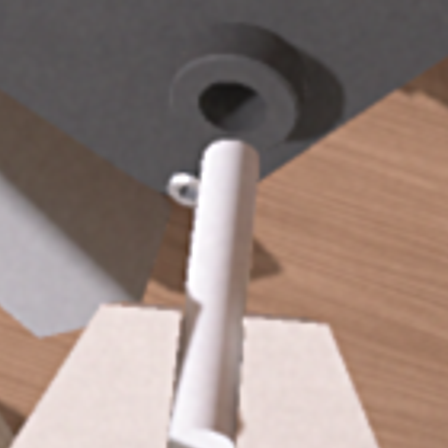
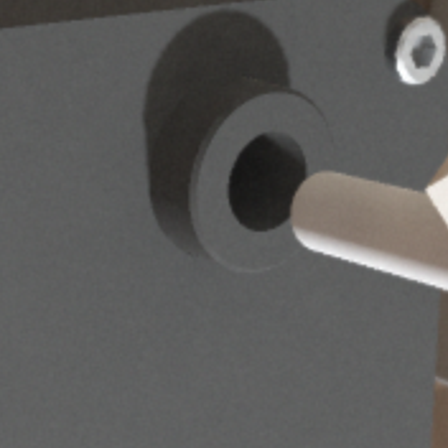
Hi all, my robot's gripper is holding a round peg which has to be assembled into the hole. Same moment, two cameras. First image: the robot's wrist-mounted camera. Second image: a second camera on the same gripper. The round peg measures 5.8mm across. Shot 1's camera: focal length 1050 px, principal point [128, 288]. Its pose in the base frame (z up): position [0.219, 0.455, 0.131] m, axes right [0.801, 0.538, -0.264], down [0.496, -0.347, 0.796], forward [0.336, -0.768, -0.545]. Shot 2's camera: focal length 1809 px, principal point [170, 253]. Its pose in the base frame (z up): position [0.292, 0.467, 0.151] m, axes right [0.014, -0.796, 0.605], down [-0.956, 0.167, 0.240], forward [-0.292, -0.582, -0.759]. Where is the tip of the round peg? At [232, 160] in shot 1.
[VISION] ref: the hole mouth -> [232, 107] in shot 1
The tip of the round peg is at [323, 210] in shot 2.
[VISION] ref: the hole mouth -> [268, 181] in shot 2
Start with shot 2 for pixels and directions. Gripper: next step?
Tilt the round peg's back end 2 degrees toward the bottom of the picture and 7 degrees to the far side, pivoting on its tip. Move the round peg 0.8 mm toward the top of the picture and 2.6 mm to the far side. Then push it straight in.
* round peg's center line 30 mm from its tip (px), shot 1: [204, 409]
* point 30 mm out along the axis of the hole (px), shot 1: [166, 329]
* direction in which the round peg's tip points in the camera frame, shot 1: [0.14, -0.79, 0.59]
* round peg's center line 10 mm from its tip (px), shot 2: [411, 234]
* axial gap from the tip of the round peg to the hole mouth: 9.4 mm
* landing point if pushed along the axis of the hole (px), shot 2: [240, 183]
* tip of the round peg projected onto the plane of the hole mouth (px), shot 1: [250, 97]

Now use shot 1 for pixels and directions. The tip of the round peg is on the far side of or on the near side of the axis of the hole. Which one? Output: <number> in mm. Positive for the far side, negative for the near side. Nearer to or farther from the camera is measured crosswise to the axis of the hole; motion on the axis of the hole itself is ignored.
-2.3

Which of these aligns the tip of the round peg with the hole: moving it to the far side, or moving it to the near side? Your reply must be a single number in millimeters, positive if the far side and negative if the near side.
2.3
